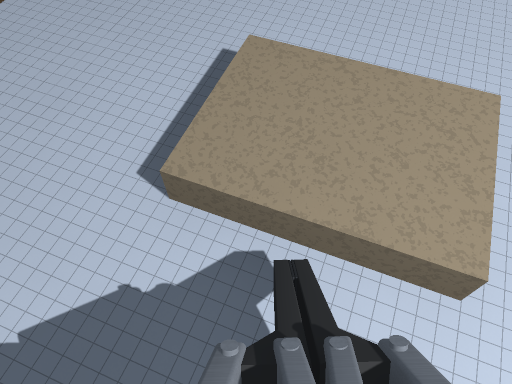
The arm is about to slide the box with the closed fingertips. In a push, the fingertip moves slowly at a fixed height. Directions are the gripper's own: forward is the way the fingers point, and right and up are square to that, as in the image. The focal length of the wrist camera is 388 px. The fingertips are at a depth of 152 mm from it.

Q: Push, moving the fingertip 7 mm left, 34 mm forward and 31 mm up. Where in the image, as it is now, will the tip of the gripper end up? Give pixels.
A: (268, 179)

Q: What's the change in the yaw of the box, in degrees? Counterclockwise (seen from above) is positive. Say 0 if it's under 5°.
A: -15

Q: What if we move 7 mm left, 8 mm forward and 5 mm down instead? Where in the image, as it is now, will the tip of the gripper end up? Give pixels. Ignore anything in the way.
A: (270, 279)

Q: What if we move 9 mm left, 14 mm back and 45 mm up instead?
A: (267, 171)
